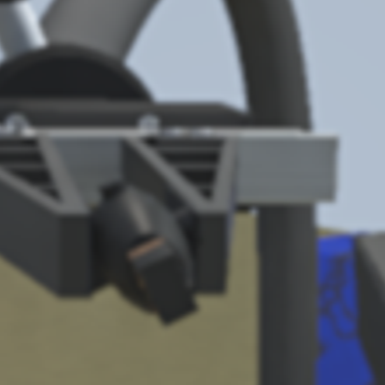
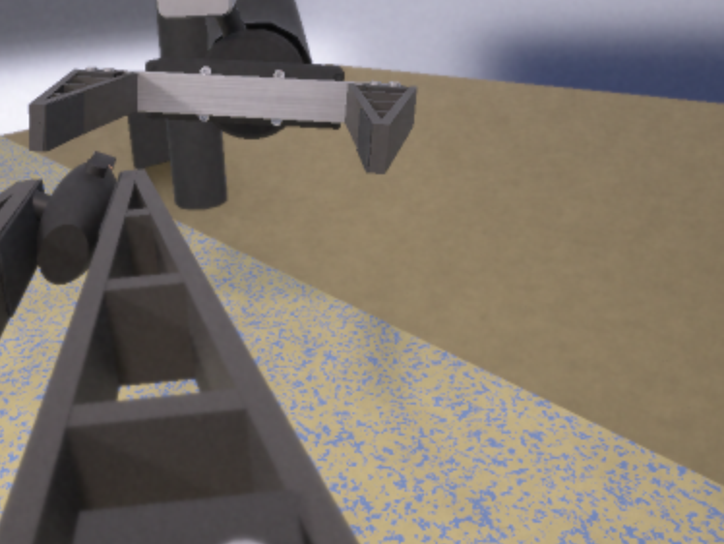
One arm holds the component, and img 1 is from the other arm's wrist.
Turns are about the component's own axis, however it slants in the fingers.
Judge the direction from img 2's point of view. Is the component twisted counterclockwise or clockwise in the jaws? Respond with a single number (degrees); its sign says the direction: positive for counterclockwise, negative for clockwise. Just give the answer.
-25

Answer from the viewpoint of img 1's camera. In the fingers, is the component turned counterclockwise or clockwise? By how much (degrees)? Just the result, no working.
counterclockwise, 25°

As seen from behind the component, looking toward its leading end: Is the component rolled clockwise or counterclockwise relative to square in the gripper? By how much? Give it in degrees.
clockwise, 25°

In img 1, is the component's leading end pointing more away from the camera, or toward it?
toward
